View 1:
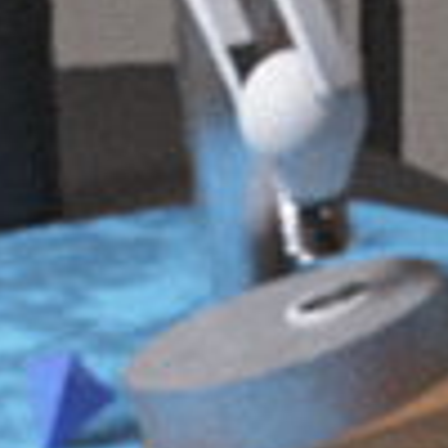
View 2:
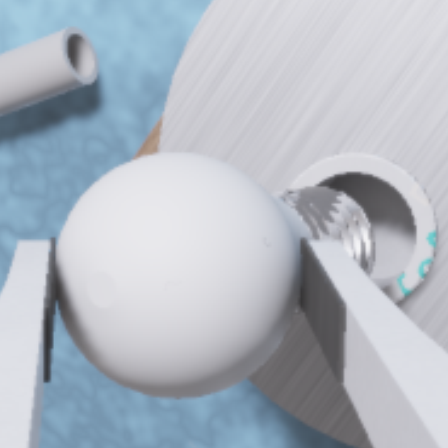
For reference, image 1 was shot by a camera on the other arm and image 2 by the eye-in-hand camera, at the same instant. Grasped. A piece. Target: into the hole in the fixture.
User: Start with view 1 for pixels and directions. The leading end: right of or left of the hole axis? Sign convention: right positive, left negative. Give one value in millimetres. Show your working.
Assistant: Leading end at (320, 247), hole at (330, 298)
Gap along the axis ≈ 13.3 mm
Pushed straight in, it lands at (336, 298)
Its miss has a component of 5.9 px right
Scale that way ≈ 4.06 px/mm
Offset = 5.9 / 4.06 = 1.5 mm
Answer: 1.5

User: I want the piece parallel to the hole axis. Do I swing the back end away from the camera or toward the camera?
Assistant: away

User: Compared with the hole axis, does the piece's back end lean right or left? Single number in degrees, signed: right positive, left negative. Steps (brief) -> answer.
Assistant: Leading end at (320, 247)
50 mm back along its center line: (295, 54)
If it were straight, that would be at (255, 52)
The difference has a component of 36.4 px right
At about 4.28 px/mm, that's 36.4 / 4.28 = 8.5 mm
Its back end leans asin(8.5 / 50) = 10° that way, so its leading end points left
Answer: 10

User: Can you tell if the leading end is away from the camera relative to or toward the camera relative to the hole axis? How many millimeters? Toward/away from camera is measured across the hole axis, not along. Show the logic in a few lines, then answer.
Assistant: Leading end at (320, 247), hole at (330, 298)
Gap along the axis ≈ 13.3 mm
Pushed straight in, it lands at (336, 298)
Its miss has a component of 1.4 px toward the camera
Scale that way ≈ 0.98 px/mm
Offset = 1.4 / 0.98 = 1.4 mm
Answer: 1.4 mm toward

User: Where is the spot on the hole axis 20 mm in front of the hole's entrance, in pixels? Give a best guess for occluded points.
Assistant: (305, 223)

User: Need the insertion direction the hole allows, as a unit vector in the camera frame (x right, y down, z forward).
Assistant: [0.31, 0.93, 0.19]

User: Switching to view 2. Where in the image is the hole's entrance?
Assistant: (354, 233)

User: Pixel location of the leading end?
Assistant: (323, 246)

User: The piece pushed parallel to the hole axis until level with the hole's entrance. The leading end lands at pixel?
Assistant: (341, 235)
